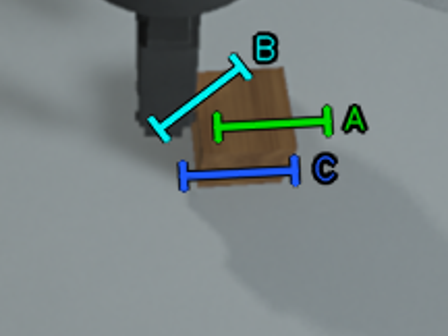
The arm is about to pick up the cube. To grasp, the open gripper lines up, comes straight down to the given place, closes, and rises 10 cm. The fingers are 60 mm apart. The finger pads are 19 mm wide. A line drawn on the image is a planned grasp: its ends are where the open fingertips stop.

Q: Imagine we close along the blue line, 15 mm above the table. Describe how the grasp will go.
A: It's held firmly, and lifts cleanly.
